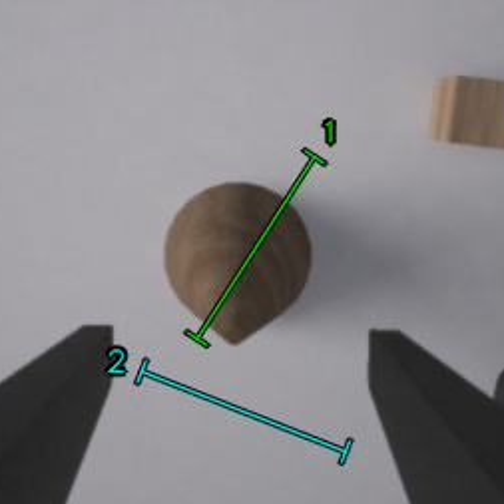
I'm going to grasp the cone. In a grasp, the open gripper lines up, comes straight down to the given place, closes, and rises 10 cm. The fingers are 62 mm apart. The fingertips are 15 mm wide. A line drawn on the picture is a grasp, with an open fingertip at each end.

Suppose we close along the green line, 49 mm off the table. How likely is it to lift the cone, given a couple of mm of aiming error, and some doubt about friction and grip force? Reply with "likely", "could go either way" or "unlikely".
likely
